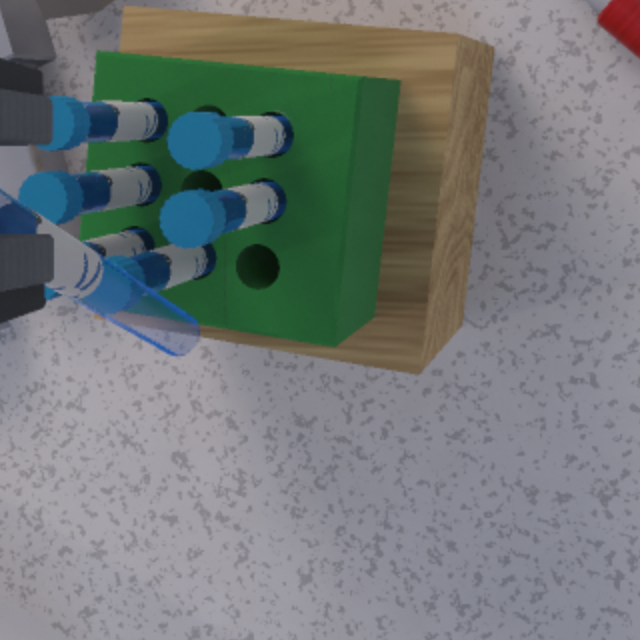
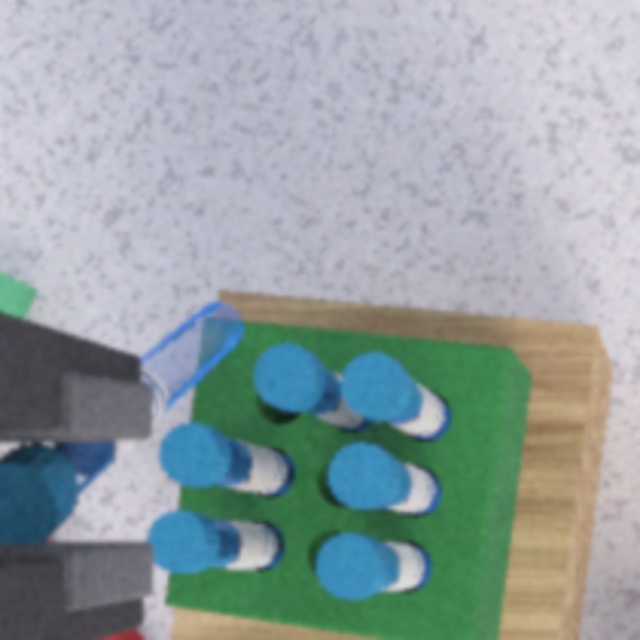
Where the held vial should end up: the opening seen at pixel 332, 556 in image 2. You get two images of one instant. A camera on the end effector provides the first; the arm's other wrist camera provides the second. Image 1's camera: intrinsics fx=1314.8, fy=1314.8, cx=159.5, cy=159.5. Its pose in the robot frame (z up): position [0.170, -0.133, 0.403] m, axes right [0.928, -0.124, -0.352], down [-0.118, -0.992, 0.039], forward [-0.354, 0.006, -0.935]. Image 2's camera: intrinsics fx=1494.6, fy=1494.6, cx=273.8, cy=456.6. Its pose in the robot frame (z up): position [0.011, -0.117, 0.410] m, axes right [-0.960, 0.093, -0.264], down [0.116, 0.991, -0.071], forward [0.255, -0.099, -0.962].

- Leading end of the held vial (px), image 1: (180, 335)
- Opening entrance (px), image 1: (208, 127)
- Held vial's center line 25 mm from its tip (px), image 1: (129, 304)
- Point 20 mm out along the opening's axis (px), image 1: (177, 129)
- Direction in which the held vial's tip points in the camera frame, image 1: [0.37, 0.33, 0.87]
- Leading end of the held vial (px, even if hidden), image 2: (220, 324)
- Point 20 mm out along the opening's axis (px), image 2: (307, 555)
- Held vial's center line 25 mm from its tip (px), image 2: (180, 360)
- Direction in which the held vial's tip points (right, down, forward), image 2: [0.22, -0.30, 0.93]
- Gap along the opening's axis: 46.3 mm
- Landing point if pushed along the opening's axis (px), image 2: (289, 361)
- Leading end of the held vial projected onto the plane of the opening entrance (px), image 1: (250, 301)

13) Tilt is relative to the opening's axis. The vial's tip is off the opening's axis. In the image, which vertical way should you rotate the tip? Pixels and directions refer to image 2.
Down

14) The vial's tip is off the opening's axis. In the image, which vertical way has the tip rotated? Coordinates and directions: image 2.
Up

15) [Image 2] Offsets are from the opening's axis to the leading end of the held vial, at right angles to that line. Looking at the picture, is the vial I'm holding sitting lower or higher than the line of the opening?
higher

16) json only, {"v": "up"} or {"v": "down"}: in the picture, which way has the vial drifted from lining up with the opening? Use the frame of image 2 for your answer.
{"v": "up"}

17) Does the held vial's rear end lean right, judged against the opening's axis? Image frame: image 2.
Yes

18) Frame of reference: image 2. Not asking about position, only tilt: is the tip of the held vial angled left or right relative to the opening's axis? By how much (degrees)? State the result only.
2° left
